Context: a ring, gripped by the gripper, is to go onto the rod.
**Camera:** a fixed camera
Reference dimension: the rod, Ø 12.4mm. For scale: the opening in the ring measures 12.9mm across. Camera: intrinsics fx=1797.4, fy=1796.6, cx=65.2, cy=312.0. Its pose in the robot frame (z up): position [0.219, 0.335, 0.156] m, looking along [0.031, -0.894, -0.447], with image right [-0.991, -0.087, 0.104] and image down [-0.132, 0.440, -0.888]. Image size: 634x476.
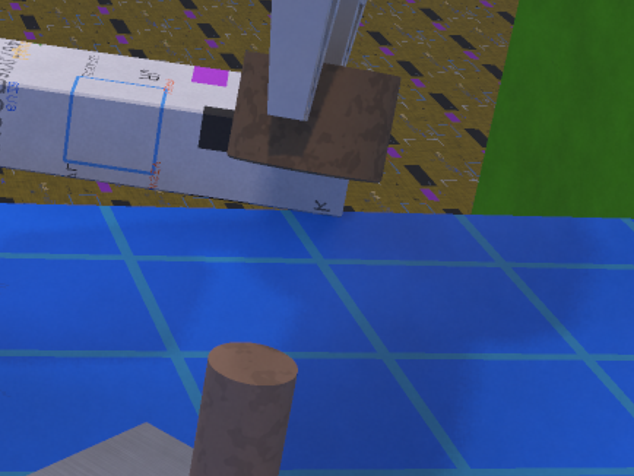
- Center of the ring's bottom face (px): (303, 169)
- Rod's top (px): (252, 363)
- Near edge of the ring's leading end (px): (303, 172)
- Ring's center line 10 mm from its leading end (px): (317, 92)
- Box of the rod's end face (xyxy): [208, 342, 297, 385]
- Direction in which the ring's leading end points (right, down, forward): [-0.16, 0.98, 0.14]
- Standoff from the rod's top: 29.1 mm
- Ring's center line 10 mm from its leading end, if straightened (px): (316, 96)
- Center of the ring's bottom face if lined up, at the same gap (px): (286, 166)
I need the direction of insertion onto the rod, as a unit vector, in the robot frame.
[0.00, 0.00, -1.00]
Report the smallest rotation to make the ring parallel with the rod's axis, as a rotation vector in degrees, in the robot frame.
[-19, 2, 0]
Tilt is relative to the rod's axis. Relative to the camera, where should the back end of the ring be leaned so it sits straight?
Toward the camera
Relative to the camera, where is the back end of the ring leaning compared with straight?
Away from the camera
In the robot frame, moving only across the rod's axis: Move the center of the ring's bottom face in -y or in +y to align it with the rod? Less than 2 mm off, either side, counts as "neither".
neither
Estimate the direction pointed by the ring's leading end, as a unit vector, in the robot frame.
[0.04, 0.32, -0.95]
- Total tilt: 18.8°
